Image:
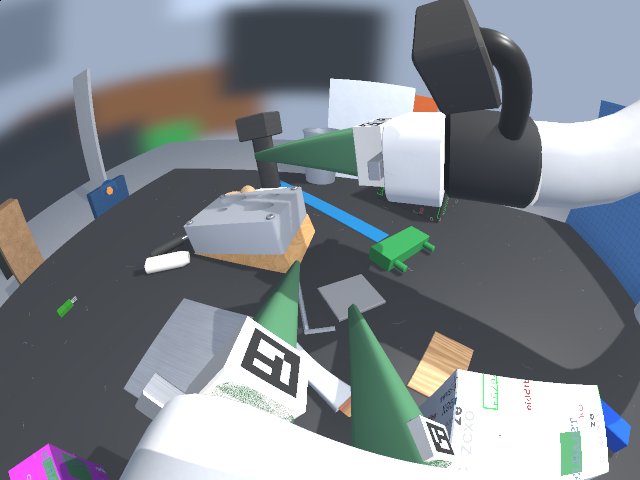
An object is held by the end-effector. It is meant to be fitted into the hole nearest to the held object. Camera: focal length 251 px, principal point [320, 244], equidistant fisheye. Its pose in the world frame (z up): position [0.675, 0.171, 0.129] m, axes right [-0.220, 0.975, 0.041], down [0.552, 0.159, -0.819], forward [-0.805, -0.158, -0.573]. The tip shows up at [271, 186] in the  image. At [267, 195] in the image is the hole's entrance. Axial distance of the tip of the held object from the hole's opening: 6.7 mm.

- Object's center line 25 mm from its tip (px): [265, 159]
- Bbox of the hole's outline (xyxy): [256, 193, 278, 198]
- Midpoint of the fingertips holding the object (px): [260, 154]
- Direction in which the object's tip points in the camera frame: [0.13, 0.87, 0.48]
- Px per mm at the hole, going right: 1.1
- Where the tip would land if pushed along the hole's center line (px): [273, 194]
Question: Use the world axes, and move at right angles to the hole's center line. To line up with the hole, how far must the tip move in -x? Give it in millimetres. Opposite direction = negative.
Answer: -3.3
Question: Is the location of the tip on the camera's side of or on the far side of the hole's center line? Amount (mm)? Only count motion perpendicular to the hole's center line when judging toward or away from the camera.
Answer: Unclear from this view: probably between 3.0 mm to the camera's side and 9.0 mm to the far side. A closer look or another angle would help.
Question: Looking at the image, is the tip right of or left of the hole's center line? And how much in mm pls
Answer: 5.0 mm right
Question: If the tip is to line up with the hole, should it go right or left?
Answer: Left
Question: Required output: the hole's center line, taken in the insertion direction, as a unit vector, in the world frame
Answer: [0.00, 0.20, -0.98]
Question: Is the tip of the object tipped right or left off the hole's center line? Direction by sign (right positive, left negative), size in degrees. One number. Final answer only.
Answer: -2
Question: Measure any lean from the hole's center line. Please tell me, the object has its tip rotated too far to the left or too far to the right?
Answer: Too far to the left.
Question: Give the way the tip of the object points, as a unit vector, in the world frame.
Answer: [0.06, 0.19, -0.98]
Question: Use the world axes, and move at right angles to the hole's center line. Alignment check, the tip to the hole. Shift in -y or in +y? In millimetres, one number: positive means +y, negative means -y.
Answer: -3.9
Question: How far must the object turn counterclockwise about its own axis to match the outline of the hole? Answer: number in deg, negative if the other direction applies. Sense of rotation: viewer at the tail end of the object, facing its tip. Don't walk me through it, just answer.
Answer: 4
